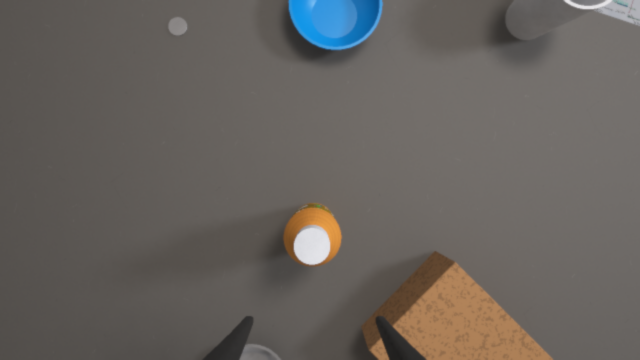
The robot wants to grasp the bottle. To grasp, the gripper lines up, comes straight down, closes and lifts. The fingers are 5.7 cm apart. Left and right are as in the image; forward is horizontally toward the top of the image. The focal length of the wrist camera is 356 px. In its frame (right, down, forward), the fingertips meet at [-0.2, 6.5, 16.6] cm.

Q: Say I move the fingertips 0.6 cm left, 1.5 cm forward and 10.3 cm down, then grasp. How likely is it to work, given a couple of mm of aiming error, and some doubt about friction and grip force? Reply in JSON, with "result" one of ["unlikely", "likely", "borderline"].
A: {"result": "unlikely"}

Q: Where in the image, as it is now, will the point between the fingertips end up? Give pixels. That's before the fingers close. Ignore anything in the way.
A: [306, 249]

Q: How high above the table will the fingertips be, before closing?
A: 15.4 cm

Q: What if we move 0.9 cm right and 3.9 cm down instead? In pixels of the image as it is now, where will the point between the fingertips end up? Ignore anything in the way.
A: [330, 294]

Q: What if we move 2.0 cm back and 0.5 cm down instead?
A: [314, 359]

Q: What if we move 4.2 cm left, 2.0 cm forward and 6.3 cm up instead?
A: [170, 336]

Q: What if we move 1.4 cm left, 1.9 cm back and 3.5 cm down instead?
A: [290, 330]

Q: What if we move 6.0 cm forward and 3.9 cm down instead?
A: [314, 190]
